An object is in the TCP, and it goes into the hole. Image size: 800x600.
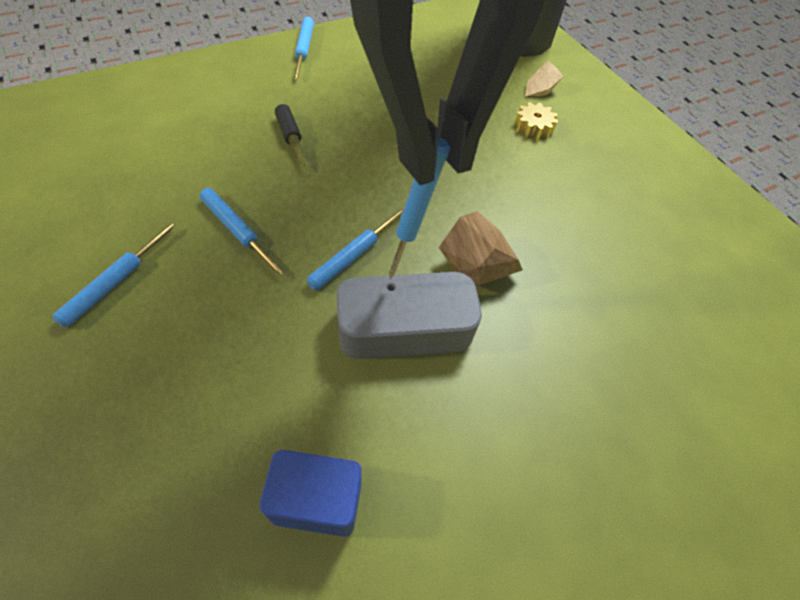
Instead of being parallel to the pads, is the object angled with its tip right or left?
Left
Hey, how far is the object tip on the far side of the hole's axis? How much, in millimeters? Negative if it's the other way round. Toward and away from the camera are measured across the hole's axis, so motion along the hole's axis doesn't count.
0.0
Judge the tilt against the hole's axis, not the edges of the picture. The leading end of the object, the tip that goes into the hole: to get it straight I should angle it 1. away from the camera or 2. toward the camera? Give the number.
1
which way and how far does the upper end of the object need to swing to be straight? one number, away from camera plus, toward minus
-6°
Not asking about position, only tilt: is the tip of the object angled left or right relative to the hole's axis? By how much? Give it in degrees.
Left, 10 degrees
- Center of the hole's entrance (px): [391, 287]
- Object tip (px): [389, 279]
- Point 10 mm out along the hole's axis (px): [392, 277]
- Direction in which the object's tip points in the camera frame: [-0.24, 0.60, 0.76]
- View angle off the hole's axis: 35 degrees
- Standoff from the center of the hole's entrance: 8.0 mm
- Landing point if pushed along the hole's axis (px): [389, 286]
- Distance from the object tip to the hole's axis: 1.3 mm
